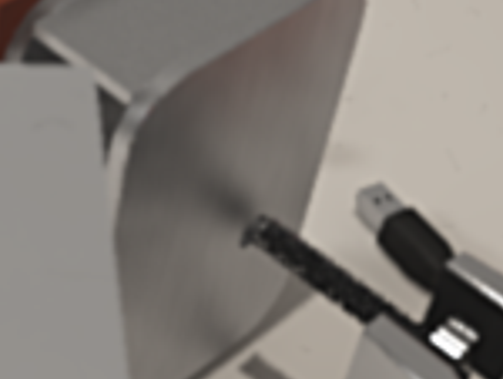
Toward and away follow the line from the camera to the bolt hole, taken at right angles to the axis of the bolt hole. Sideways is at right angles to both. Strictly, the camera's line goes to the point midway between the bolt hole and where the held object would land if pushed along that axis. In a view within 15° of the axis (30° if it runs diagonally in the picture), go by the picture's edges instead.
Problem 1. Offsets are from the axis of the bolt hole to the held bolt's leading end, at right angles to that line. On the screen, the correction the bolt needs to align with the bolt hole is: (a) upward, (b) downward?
(b) downward

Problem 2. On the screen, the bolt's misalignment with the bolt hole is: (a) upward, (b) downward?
(a) upward
